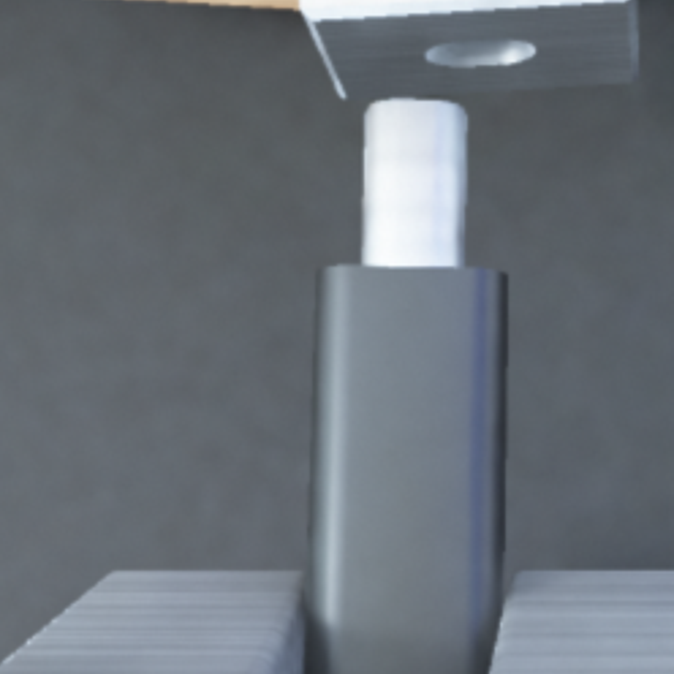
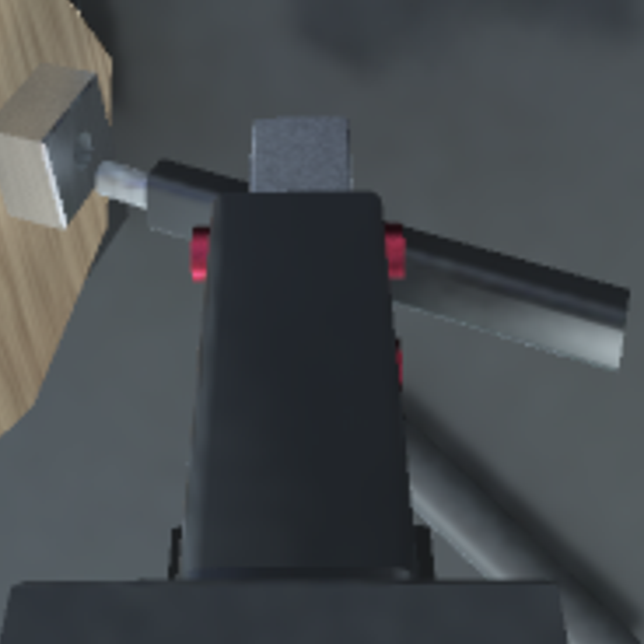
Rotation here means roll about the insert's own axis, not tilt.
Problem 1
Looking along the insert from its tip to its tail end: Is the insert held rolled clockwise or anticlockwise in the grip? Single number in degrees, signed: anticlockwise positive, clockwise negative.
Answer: 5
